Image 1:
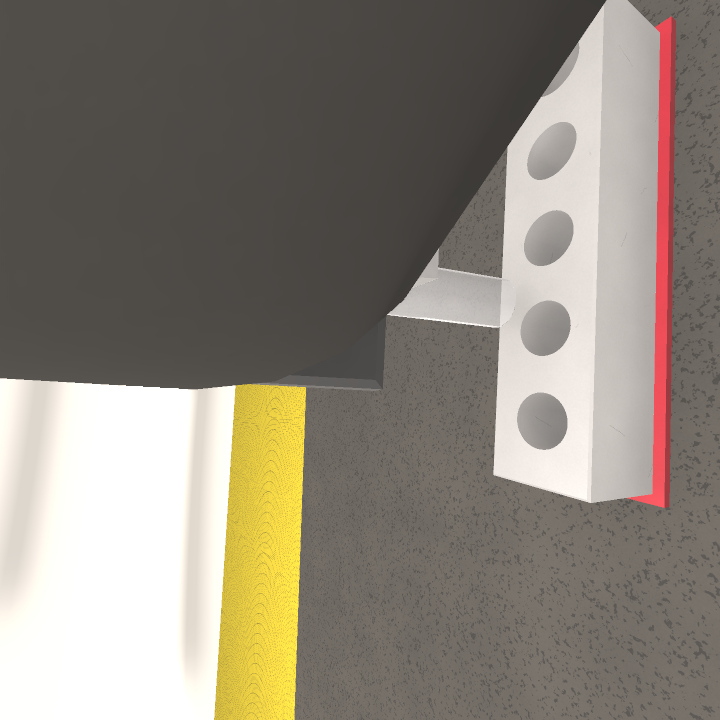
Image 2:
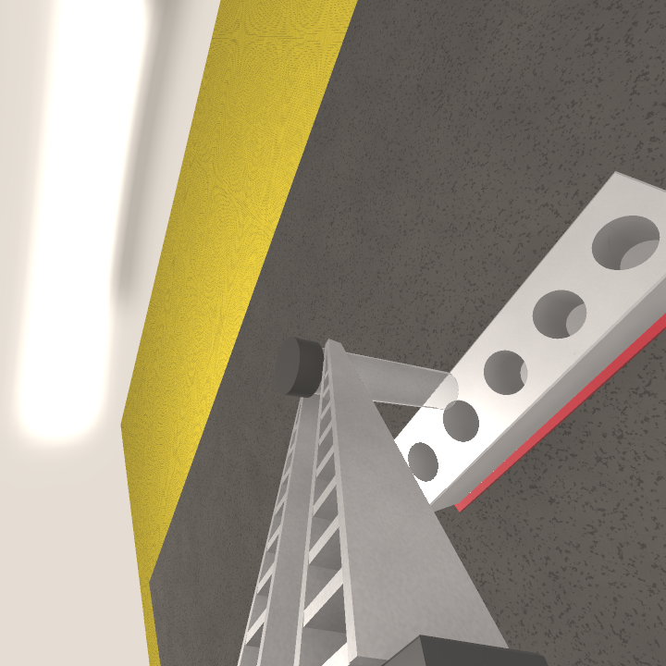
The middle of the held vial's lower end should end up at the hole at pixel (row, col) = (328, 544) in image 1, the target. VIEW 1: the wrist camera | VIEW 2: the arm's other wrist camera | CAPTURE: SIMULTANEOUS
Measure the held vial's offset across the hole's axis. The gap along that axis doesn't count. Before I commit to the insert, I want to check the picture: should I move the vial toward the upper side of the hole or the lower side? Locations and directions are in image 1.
Move it toward the lower side in the picture.
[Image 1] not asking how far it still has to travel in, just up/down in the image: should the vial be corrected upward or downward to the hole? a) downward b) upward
a
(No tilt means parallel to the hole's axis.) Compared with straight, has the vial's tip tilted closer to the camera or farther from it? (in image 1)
Closer to the camera.
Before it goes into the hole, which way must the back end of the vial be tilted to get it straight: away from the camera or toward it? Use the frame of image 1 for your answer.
The back end must be tilted 9.9° toward the camera.
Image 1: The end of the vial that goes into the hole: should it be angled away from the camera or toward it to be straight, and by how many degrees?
Away from the camera, 9.9°
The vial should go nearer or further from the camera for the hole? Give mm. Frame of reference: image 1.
Nearer, 15.9 mm.
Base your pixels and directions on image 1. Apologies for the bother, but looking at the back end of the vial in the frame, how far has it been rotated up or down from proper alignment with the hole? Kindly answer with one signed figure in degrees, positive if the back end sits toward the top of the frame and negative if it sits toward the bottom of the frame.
-3.8°
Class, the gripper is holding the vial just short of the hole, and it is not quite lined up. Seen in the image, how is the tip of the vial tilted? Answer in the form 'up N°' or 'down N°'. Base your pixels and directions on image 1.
up 3.8°
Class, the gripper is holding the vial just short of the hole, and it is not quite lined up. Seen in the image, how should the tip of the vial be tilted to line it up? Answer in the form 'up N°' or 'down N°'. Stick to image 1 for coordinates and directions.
down 3.8°
